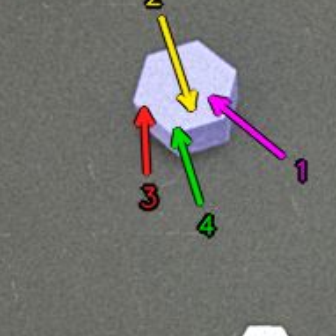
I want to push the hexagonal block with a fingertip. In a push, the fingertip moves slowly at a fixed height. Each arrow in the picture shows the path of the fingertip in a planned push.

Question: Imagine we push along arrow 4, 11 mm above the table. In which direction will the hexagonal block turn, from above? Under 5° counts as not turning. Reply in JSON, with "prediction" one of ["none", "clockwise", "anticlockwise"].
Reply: {"prediction": "clockwise"}
